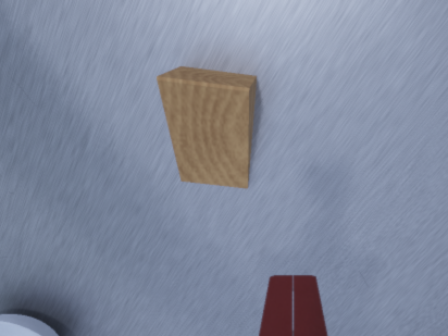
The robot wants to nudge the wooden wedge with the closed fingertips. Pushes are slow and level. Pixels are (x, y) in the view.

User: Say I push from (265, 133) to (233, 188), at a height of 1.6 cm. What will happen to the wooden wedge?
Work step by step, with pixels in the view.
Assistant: In the view, it goes mostly down.
The center of mass is at (213, 120).
The push's line passes right of the center of mass.
Pushing down, right of the center of mass, turns it clockwise.
Answer: It slides, and turns clockwise by about 10° (seen from above).
